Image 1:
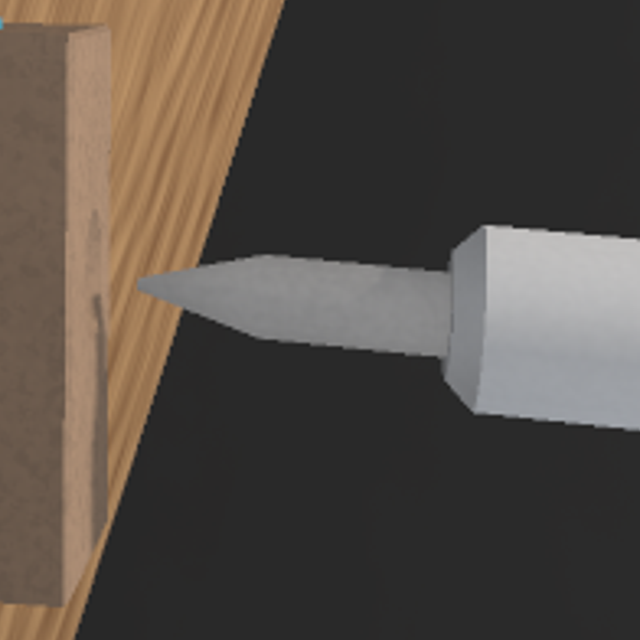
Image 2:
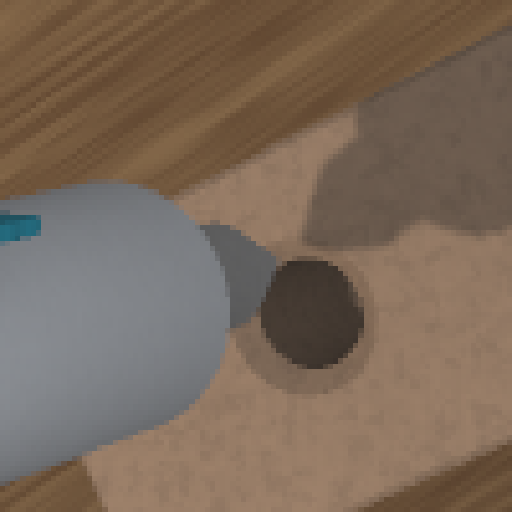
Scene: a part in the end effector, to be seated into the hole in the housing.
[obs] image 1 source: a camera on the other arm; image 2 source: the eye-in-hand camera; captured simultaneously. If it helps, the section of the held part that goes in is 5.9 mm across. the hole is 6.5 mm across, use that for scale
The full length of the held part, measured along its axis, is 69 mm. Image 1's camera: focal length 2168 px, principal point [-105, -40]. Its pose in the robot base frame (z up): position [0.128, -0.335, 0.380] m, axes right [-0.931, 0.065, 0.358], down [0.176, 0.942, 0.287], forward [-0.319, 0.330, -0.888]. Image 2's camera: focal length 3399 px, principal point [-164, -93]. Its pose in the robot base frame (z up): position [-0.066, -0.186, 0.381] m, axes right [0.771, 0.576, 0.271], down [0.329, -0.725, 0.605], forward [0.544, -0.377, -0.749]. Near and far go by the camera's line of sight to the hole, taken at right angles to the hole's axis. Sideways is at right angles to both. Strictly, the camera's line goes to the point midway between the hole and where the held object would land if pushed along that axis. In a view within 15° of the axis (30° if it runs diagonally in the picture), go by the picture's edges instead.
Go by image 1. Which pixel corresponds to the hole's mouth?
[93, 274]
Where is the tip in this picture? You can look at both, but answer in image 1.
[138, 284]
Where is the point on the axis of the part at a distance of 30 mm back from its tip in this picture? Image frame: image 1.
[570, 327]
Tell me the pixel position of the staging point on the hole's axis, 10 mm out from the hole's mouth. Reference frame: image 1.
[236, 280]
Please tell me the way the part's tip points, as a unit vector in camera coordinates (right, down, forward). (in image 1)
[-0.98, -0.07, 0.20]
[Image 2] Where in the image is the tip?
[271, 261]
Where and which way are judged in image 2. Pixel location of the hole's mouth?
[301, 316]
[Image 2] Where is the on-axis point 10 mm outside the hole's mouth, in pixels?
[233, 345]
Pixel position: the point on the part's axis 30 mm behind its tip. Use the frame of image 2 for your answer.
[62, 321]
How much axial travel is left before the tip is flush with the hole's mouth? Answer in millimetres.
3 mm
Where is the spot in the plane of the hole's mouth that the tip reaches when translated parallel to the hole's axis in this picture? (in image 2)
[290, 254]
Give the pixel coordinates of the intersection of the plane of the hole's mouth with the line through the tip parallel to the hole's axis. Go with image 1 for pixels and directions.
[99, 282]
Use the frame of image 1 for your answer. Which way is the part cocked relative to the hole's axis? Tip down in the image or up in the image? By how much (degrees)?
Up, 3°
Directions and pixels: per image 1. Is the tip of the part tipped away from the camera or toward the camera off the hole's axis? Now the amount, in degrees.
Toward, 2°
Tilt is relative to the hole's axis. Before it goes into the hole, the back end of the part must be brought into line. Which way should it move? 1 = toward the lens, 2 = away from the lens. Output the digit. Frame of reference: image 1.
1
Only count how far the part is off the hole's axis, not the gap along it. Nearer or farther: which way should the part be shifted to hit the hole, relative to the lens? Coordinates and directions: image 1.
Nearer
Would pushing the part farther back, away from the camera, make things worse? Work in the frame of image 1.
Yes
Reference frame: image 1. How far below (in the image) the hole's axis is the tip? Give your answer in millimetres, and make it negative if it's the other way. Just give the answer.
1
